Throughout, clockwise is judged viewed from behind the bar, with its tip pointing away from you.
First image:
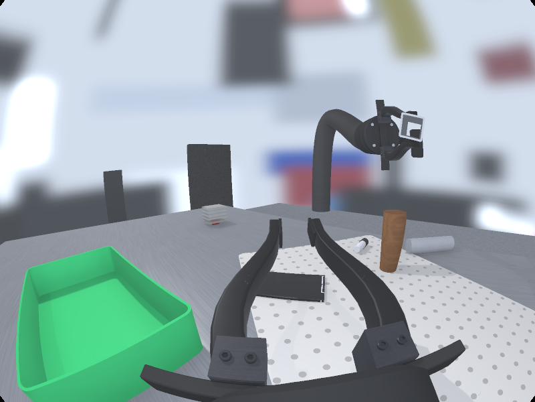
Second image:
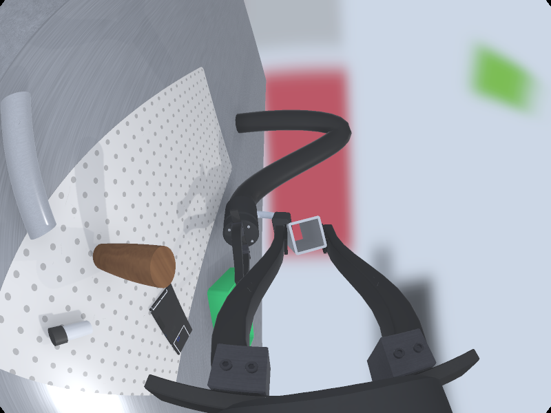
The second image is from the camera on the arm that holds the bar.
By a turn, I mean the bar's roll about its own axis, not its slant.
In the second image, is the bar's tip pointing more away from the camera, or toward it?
away
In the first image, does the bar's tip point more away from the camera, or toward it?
toward
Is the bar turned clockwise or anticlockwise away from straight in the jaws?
anticlockwise
